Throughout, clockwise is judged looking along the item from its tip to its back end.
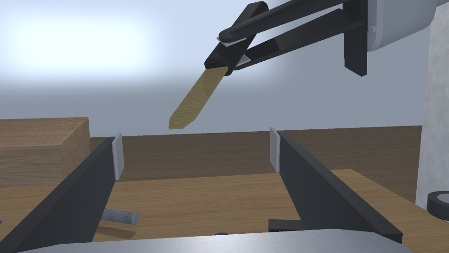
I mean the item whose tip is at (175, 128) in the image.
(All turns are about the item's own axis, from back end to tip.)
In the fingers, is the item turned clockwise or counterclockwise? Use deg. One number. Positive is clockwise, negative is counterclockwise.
-9

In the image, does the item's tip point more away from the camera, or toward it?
toward
